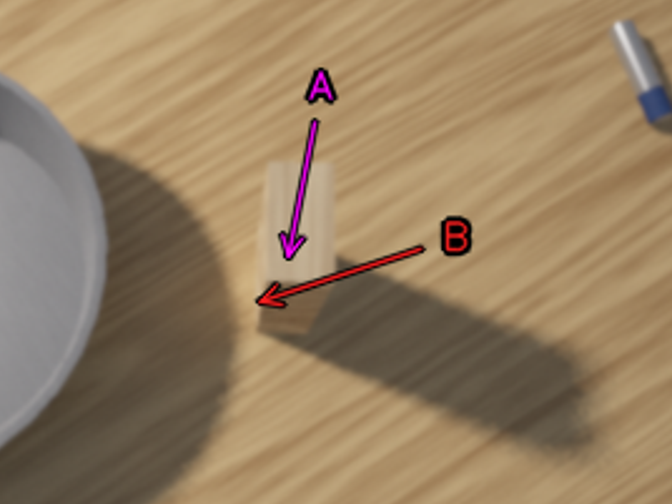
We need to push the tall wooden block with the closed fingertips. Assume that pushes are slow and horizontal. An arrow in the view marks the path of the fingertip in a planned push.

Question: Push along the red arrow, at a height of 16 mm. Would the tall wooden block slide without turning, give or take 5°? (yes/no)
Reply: no
